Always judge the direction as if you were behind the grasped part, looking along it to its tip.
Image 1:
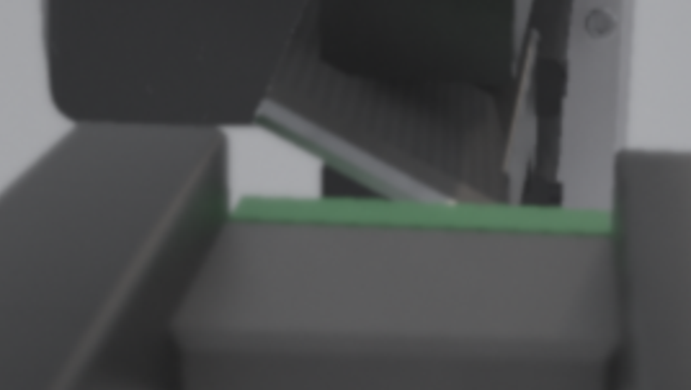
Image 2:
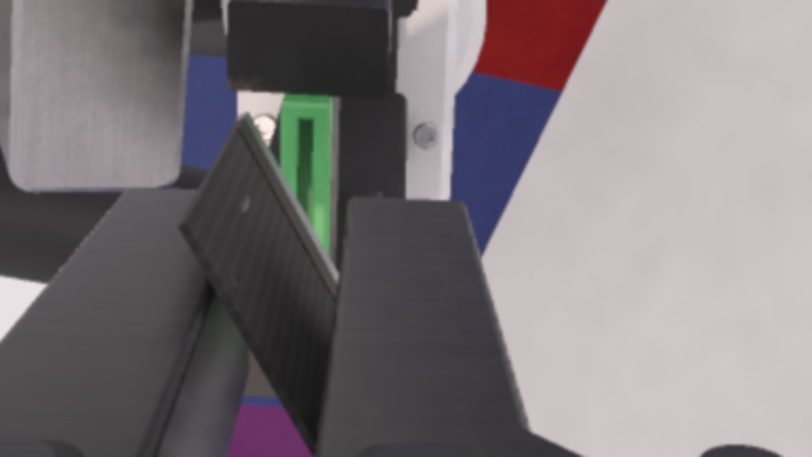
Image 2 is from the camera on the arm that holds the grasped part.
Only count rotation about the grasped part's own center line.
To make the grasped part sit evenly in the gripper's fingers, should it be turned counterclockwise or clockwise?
Clockwise
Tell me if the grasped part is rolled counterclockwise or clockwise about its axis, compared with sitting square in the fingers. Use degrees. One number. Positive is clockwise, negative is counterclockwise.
-29
